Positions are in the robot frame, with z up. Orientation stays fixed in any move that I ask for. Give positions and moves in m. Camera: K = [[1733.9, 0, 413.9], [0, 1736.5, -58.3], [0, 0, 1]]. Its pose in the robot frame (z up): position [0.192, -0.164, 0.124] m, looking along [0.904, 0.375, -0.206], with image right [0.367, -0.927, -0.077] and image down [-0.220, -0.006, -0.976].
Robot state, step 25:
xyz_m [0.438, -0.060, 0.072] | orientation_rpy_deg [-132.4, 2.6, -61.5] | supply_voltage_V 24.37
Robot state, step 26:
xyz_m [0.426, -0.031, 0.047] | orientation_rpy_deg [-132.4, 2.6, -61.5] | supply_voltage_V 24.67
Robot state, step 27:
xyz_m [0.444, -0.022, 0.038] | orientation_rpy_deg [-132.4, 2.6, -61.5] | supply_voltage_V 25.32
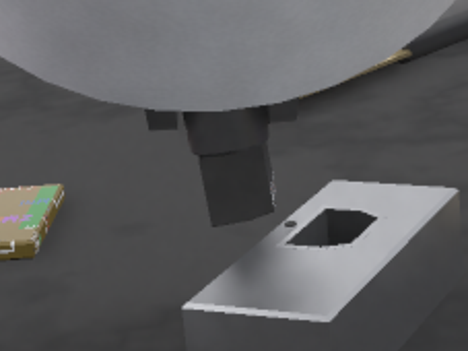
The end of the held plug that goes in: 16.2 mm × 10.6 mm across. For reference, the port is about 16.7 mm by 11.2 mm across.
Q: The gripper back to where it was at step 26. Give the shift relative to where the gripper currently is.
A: [-0.018, -0.009, 0.009]
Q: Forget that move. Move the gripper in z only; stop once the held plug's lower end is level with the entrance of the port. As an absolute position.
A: [0.444, -0.022, 0.035]
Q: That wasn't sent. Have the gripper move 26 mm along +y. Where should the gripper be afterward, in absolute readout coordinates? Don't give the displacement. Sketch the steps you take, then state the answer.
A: Now at [0.444, -0.022, 0.038]
Move by [0.000, 0.026, 0.000]
x: 0.444 + 0.000 = 0.444
y: -0.022 + 0.026 = 0.004
z: 0.038 + 0.000 = 0.038
So: [0.444, 0.004, 0.038]
